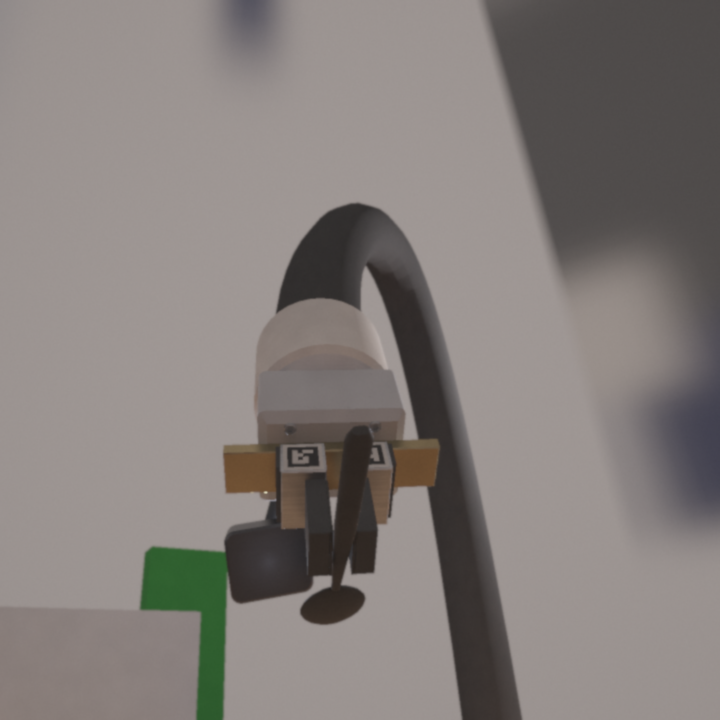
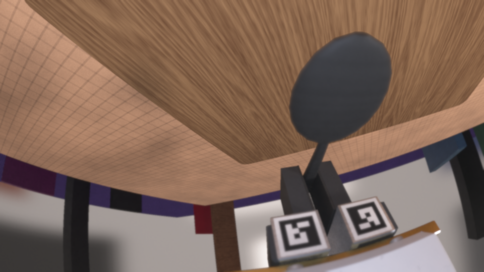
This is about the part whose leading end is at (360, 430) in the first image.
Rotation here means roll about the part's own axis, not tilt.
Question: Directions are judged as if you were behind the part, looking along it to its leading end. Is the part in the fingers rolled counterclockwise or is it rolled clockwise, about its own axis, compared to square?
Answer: clockwise
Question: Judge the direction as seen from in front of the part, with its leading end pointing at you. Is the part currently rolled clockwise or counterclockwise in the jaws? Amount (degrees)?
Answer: counterclockwise, 6 deg
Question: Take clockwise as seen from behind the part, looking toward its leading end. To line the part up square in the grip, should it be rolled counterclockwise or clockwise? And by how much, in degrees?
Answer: counterclockwise, 6 deg
